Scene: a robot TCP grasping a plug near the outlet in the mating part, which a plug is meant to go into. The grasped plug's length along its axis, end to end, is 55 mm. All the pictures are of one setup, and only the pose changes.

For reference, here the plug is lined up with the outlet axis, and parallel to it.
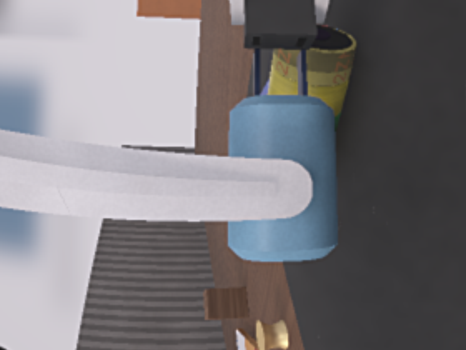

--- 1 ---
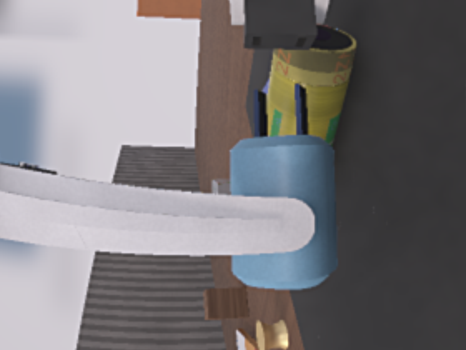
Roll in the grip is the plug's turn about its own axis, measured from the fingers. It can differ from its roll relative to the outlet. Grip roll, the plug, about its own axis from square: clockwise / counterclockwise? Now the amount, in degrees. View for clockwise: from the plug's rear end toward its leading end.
counterclockwise, 30 degrees
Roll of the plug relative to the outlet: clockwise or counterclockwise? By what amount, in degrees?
counterclockwise, 29 degrees
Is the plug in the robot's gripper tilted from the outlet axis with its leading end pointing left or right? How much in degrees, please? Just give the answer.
left, 1 degree
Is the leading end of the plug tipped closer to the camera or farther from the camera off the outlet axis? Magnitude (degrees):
closer, 2 degrees
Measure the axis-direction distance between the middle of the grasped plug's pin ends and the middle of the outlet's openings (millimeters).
11.8 mm

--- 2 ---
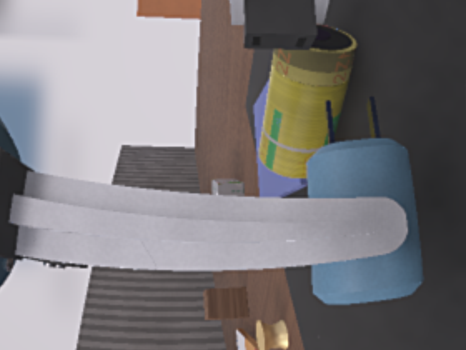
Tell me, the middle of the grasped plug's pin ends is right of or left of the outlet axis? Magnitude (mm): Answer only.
right, 19.4 mm
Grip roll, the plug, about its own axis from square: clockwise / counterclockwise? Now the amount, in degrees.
counterclockwise, 11 degrees
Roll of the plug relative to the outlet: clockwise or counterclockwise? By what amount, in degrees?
counterclockwise, 11 degrees
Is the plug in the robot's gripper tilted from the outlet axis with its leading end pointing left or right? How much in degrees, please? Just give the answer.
left, 3 degrees
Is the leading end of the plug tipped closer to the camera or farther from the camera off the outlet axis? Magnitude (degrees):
farther, 11 degrees
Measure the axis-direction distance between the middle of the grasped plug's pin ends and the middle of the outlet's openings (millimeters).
16.6 mm

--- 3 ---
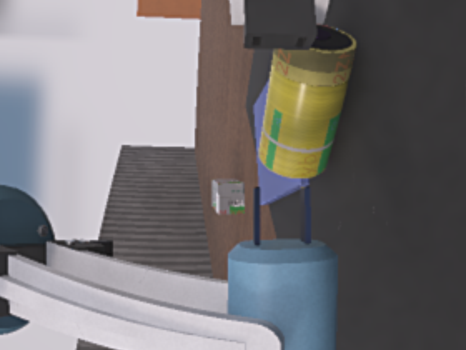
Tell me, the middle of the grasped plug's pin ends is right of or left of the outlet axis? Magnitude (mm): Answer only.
0.0 mm
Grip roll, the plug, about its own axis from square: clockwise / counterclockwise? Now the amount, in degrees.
clockwise, 21 degrees
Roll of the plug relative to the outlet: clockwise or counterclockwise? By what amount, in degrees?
0 degrees
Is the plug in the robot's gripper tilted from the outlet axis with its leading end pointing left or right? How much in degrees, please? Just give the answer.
0 degrees
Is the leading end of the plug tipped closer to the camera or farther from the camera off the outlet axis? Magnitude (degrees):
0 degrees
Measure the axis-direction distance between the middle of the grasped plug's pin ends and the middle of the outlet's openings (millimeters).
40.5 mm

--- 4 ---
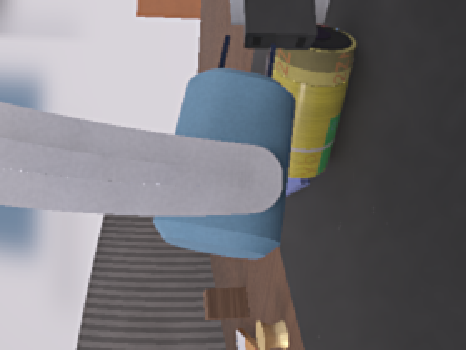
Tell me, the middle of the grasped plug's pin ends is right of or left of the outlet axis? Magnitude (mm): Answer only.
left, 8.3 mm
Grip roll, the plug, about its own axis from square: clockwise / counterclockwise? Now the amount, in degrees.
counterclockwise, 18 degrees
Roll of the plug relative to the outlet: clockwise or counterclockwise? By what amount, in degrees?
clockwise, 4 degrees
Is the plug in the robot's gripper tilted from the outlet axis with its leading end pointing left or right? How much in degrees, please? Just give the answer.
right, 7 degrees
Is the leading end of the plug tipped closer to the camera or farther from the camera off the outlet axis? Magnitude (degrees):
farther, 15 degrees
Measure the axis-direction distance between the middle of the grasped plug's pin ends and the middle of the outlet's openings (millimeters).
1.9 mm

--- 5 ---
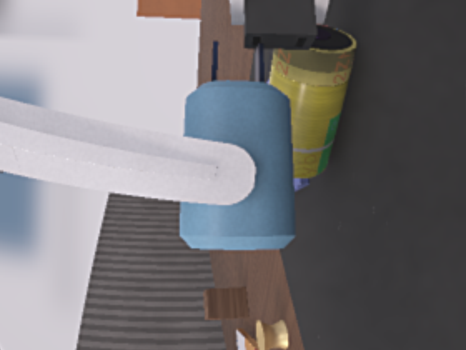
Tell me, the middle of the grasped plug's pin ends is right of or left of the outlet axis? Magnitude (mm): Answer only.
left, 11.9 mm
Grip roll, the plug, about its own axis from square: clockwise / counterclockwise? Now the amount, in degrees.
clockwise, 8 degrees
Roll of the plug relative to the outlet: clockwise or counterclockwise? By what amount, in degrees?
clockwise, 4 degrees
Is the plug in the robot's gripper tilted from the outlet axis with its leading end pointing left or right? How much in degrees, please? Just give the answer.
left, 1 degree
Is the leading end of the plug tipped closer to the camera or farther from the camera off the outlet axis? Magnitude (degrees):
farther, 7 degrees
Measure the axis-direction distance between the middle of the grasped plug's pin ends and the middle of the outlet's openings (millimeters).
1.1 mm

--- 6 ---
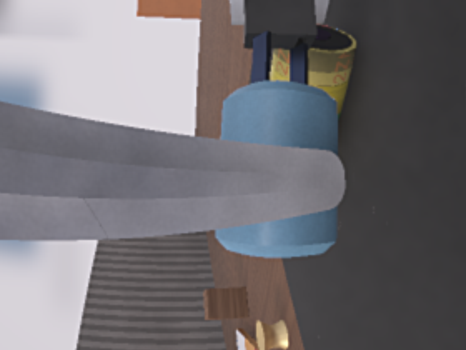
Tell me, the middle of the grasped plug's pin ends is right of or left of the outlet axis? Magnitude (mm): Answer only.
right, 0.6 mm
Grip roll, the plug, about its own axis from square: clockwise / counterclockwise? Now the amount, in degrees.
counterclockwise, 5 degrees
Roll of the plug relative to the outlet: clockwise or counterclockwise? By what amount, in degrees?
clockwise, 30 degrees
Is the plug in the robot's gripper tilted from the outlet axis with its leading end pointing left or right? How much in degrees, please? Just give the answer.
right, 2 degrees
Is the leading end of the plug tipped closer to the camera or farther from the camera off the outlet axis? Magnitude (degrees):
farther, 1 degree
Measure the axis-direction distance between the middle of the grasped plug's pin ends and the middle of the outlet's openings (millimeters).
1.3 mm

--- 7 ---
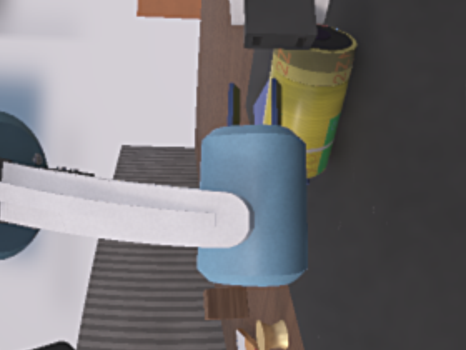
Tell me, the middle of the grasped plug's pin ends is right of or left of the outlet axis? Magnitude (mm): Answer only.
left, 7.0 mm
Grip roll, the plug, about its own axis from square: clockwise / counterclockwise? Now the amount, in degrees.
0 degrees
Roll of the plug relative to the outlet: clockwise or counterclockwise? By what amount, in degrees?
counterclockwise, 21 degrees
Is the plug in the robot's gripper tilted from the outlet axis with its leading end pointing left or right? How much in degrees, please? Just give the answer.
0 degrees
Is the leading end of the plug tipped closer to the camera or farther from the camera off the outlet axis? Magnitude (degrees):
farther, 4 degrees
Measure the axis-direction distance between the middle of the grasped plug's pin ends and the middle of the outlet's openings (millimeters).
10.5 mm
